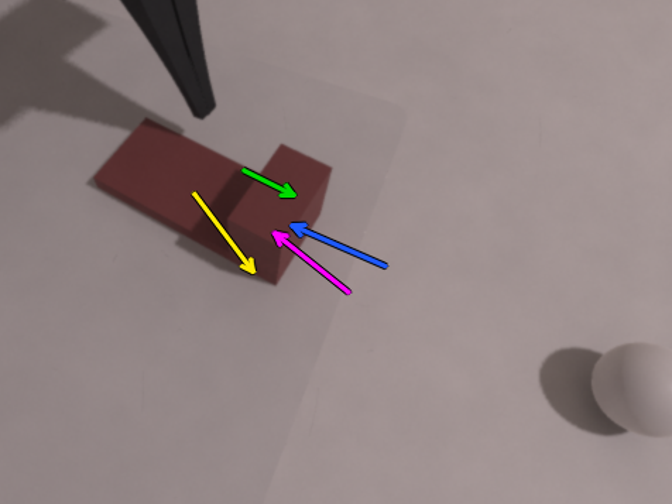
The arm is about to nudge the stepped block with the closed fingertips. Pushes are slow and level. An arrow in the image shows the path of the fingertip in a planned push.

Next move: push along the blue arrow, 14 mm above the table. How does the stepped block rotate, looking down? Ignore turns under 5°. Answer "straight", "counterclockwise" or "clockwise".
straight
